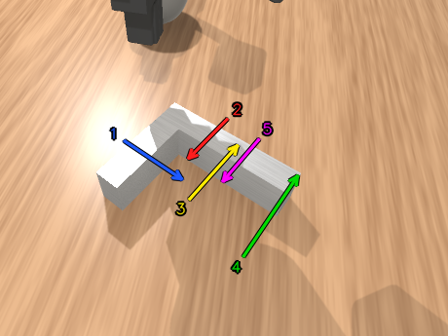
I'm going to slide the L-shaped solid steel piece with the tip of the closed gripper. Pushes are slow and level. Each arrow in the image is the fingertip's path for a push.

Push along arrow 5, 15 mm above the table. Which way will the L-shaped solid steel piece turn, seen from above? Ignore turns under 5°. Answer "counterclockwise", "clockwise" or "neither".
clockwise
